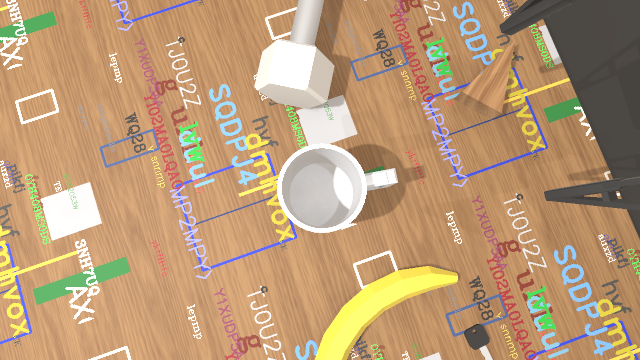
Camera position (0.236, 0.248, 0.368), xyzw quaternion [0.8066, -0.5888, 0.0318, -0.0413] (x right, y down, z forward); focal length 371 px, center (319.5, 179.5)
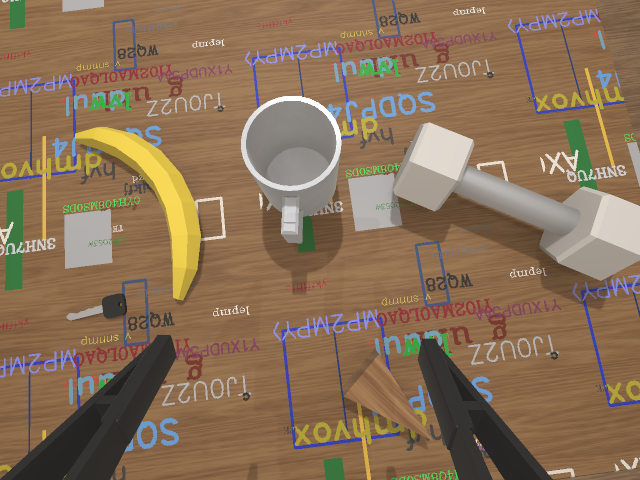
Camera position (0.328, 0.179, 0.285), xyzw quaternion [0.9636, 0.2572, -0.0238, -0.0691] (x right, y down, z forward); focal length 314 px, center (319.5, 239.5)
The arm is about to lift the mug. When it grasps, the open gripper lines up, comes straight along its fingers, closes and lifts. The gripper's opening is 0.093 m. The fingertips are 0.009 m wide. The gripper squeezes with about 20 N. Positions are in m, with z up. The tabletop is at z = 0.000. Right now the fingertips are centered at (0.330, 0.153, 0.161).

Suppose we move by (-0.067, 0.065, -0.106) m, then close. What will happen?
It's held firmly, and lifts cleanly.

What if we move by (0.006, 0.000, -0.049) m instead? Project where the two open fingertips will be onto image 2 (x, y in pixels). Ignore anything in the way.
(227, 334) and (401, 337)

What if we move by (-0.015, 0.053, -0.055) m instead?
(249, 232) and (410, 234)

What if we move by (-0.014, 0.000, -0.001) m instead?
(146, 326) and (386, 329)

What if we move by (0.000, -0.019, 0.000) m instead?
(147, 390) and (396, 394)

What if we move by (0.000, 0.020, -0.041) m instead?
(233, 297) and (412, 299)

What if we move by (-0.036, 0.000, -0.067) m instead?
(177, 293) and (331, 295)

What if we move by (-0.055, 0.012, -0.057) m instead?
(153, 259) and (313, 261)
